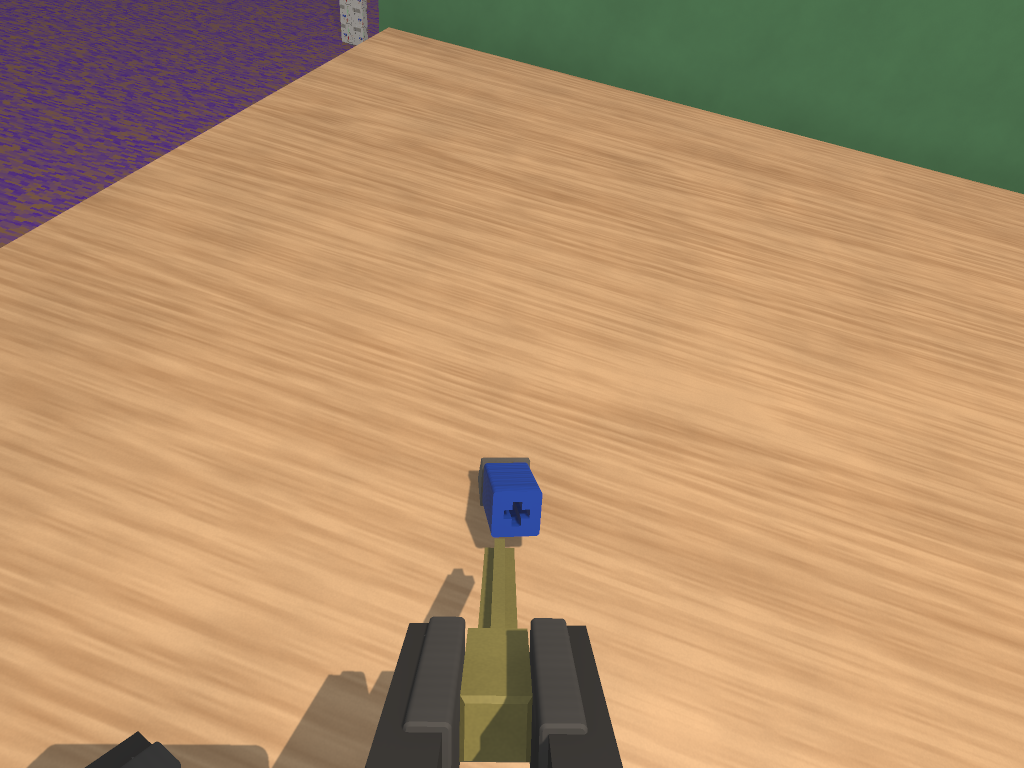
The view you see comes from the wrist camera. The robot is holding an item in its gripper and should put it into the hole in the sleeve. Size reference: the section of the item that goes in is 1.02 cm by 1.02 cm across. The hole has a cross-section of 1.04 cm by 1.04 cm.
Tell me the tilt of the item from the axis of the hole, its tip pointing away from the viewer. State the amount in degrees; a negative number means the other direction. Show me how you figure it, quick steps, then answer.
Tip at (499, 552)
50 mm back along its center line: (497, 629)
If it were straight, that would be at (527, 652)
The difference has a component of 29.2 px toward the viewer
At about 3.16 px/mm, that's 29.2 / 3.16 = 9.2 mm
Its rear end leans asin(9.2 / 50) = 11° that way, so its tip points away from the viewer
Answer: 11
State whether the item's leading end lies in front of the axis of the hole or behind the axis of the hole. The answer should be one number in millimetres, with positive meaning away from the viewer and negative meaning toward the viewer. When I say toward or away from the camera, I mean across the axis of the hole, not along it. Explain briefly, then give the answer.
Tip at (499, 552), hole at (516, 514)
Gap along the axis ≈ 26.8 mm
Pushed straight in, it lands at (489, 516)
Its miss has a component of 7.3 px toward the viewer
Scale that way ≈ 2.29 px/mm
Offset = 7.3 / 2.29 = 3.2 mm
Answer: -3.2
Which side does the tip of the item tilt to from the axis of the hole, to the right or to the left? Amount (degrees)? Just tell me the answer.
6 degrees right
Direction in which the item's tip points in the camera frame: [-0.01, -0.12, 0.99]
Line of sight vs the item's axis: 23 degrees
